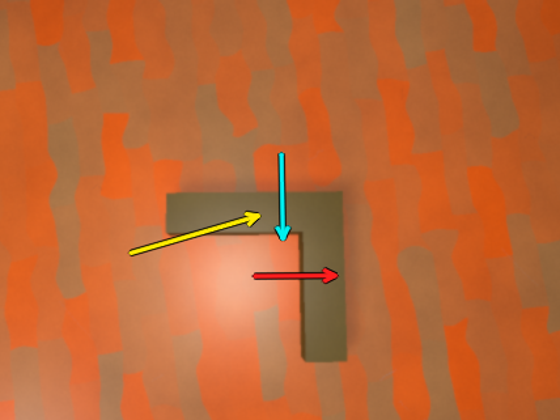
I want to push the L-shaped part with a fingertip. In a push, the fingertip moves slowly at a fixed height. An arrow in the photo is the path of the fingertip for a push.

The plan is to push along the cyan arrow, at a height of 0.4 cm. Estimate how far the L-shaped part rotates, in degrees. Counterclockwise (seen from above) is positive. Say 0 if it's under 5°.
0
